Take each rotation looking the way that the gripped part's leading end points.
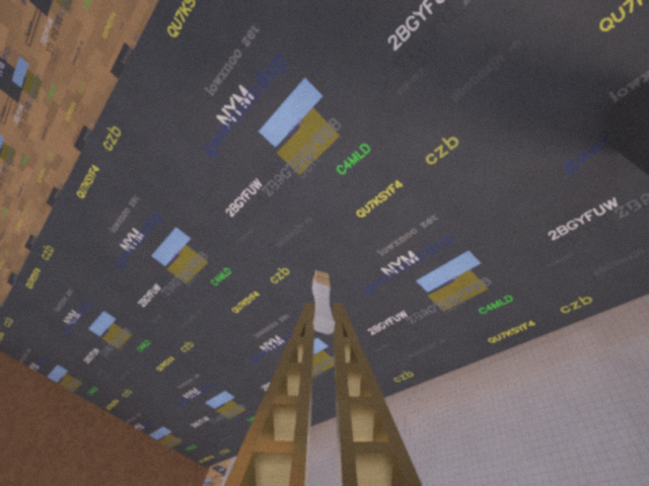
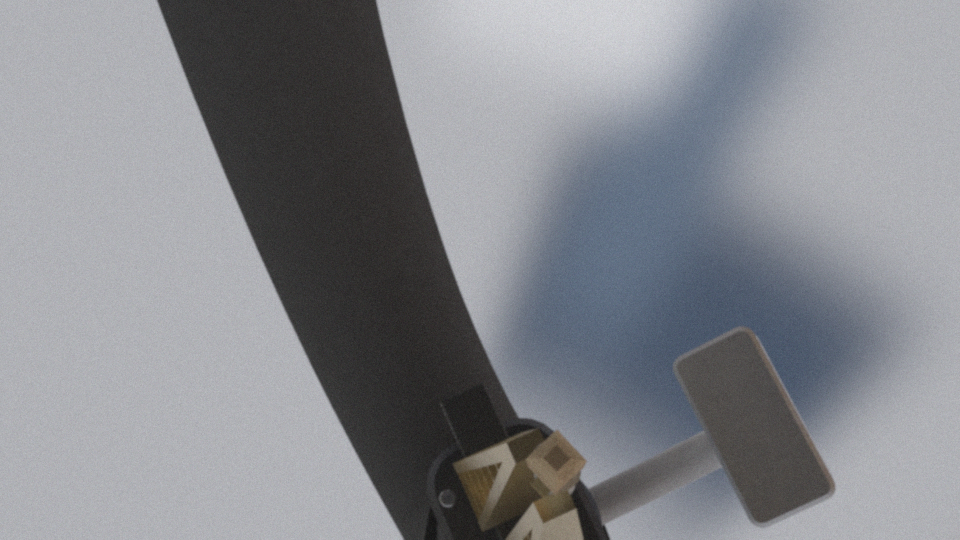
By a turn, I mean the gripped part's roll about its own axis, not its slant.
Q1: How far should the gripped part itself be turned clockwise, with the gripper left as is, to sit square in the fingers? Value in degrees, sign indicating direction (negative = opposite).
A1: -18.6

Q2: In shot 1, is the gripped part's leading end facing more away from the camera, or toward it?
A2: Away

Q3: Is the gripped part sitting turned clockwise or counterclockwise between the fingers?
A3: Clockwise
